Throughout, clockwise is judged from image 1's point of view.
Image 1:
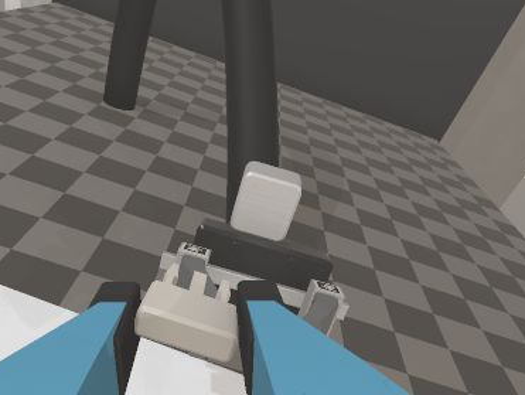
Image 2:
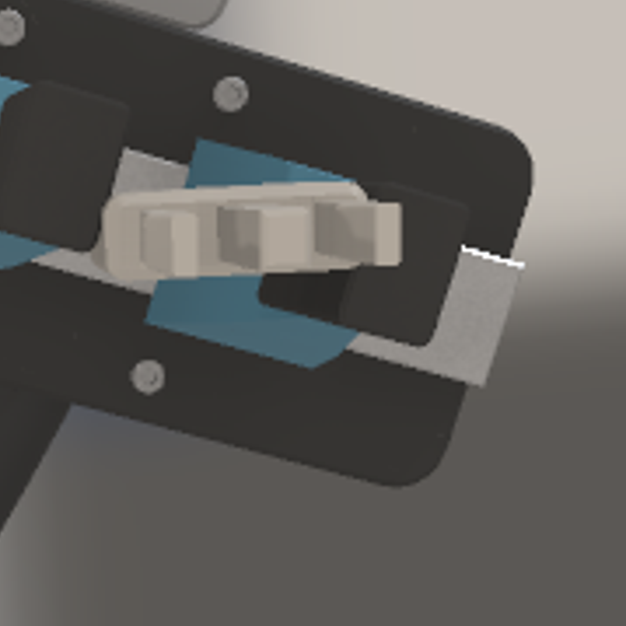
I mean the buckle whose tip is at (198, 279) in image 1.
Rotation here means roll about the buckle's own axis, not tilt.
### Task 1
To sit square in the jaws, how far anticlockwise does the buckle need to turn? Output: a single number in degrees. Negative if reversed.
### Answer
18.4
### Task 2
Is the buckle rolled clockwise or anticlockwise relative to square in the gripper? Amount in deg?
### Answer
Clockwise, 18.4 deg
